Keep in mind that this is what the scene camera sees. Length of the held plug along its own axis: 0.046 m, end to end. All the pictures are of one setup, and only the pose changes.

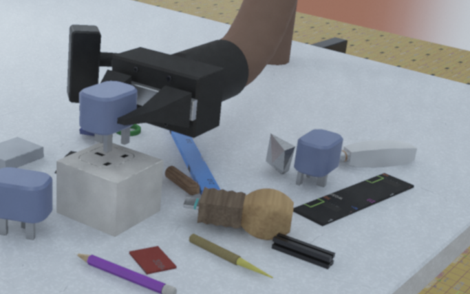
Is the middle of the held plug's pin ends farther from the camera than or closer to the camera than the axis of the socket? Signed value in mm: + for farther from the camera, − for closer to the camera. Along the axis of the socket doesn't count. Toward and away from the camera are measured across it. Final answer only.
0.0
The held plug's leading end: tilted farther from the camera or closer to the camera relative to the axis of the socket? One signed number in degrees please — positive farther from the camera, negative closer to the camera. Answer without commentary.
0
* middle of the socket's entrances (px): (106, 156)
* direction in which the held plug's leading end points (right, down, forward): [-0.07, 0.90, 0.44]

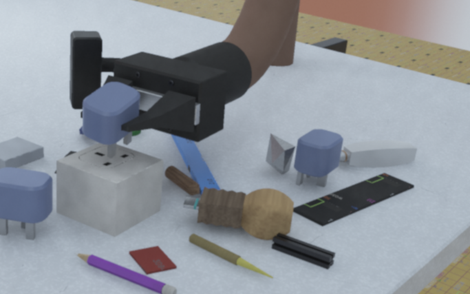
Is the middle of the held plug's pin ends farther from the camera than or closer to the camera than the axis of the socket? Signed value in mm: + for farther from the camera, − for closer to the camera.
0.9
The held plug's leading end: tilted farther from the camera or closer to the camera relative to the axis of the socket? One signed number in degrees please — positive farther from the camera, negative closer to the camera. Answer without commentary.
14
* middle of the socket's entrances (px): (106, 156)
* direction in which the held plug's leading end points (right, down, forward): [-0.09, 0.76, 0.64]

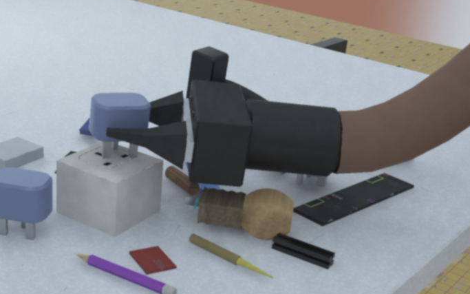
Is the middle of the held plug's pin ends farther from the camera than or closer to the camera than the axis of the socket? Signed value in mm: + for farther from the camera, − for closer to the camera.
7.8
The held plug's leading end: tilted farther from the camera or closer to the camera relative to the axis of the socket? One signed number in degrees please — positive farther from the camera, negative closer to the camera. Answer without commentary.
2
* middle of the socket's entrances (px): (106, 156)
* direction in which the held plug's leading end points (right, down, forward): [-0.11, 0.88, 0.47]

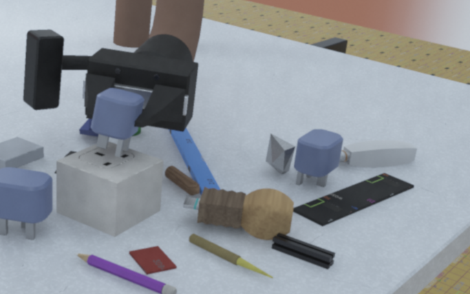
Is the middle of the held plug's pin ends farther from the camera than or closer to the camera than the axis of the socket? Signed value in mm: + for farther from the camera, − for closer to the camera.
2.0
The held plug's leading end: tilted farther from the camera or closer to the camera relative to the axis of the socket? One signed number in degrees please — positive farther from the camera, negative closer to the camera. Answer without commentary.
-6
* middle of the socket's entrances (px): (106, 156)
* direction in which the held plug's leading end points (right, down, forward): [-0.22, 0.92, 0.31]

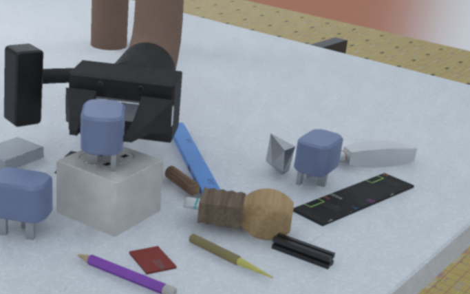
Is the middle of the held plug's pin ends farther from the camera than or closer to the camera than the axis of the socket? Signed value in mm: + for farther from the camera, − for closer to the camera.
-14.7
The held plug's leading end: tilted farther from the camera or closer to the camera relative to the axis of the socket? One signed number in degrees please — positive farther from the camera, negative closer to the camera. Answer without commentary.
0
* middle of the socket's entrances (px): (106, 156)
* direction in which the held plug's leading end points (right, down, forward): [-0.07, 0.90, 0.44]

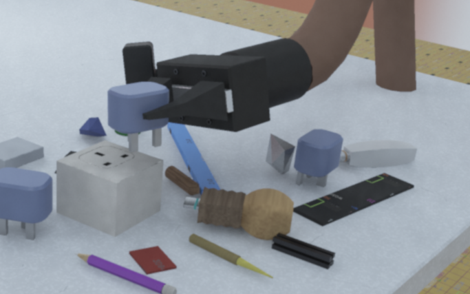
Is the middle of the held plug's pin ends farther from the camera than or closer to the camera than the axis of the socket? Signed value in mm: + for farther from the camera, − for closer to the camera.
-13.3
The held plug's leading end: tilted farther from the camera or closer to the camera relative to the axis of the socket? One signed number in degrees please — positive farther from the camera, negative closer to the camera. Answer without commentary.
-3
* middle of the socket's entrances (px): (106, 156)
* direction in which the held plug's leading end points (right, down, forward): [-0.02, 0.92, 0.38]

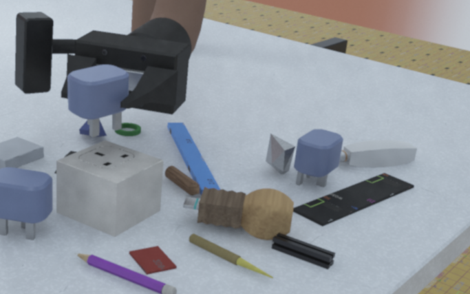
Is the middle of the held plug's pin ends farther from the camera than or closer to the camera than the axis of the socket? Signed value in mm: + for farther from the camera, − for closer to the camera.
-0.5
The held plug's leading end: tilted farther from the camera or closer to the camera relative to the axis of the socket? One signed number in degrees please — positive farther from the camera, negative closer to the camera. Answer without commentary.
2
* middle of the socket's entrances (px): (106, 156)
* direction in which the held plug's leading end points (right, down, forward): [-0.05, 0.88, 0.47]

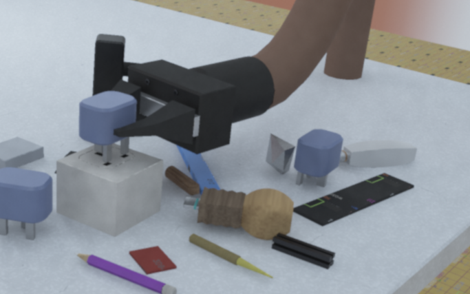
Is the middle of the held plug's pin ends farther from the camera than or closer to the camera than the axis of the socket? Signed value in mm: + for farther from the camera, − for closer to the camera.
0.2
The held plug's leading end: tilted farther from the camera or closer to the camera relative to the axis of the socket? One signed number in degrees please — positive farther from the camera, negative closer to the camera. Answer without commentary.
0
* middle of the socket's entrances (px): (106, 156)
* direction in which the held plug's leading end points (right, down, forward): [-0.06, 0.90, 0.43]
